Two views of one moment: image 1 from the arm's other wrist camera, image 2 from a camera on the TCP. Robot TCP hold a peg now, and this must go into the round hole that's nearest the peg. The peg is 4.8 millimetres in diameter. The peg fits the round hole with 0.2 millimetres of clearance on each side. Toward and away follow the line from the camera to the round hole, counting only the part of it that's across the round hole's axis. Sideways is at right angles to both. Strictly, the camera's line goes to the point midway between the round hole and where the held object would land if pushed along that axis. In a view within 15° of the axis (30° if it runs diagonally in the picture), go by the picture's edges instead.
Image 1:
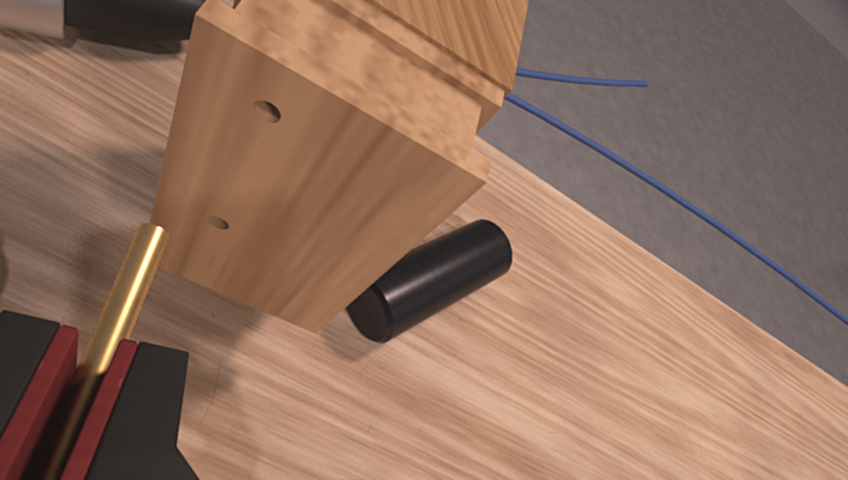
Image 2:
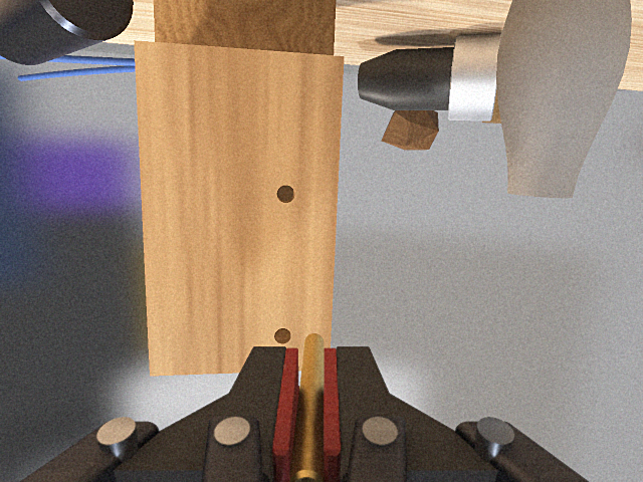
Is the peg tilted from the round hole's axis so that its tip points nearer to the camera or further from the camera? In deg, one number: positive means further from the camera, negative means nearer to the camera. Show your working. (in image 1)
If it were straight, the peg would be seen about 64° from end-on
It's seen about 66° from end-on
Its tail end leans 66 - 64 = 2° further from the camera, so its tip points nearer to the camera
Answer: -2
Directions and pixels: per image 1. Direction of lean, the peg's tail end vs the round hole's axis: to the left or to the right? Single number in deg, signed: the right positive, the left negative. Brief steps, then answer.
Tip at (155, 228)
30 mm back along its center line: (76, 418)
If it were straight, that would be at (41, 407)
The difference has a component of 35.7 px to the right
At about 8.34 px/mm, that's 35.7 / 8.34 = 4.3 mm
Its tail end leans asin(4.3 / 30) = 8° that way, so its tip points to the left
Answer: 8
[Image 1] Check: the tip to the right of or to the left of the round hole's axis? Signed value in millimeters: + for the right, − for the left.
-5.5
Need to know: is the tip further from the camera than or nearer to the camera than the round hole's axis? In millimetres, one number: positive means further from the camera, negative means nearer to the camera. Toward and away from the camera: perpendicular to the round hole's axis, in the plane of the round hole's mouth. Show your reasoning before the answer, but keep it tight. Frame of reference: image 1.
Image 1: tip at (155, 228), round hole at (266, 111)
Image 2: tip at (314, 341), round hole at (282, 336)
Let g be the gap along the axis, d the offset away from image 1's camera, and s the offset to the right in image 1
s ≈ -5.5 mm
In image 1 it looks 25.6 mm out along the axis: 0.75 g + 0.66 d + 0.02 s = 25.6
In image 2 it looks 2.3 mm out along the axis: 0.42 g - 0.89 d - 0.19 s = 2.3
Solving: g = 25.1 mm, d = 10.4 mm
Answer: 10.4
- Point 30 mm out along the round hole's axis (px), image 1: (190, 245)
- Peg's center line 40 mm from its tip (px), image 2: (308, 446)
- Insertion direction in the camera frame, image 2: [-0.14, -0.20, 0.97]
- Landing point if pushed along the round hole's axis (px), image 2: (304, 305)
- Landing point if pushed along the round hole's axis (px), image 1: (220, 126)
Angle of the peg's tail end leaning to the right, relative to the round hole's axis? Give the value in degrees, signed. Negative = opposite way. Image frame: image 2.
-7
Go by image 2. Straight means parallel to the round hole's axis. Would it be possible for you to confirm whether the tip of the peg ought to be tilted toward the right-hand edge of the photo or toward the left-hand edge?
It ought to be tilted toward the left-hand edge.
